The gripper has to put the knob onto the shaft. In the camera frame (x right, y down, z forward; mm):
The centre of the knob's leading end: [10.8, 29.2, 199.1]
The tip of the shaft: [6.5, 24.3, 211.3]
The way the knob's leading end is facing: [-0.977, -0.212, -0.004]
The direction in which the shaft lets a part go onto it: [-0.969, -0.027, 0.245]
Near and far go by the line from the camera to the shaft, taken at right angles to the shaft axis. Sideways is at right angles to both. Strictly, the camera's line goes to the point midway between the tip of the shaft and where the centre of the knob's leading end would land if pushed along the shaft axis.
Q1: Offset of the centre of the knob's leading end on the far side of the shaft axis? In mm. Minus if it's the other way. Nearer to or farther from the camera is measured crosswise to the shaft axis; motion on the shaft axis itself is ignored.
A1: -10
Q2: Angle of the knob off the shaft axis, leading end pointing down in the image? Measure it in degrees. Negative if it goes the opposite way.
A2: -9
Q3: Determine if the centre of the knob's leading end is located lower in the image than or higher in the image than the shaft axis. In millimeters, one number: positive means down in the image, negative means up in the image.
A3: 6
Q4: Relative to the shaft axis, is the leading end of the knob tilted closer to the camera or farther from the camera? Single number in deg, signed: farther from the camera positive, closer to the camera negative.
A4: -16
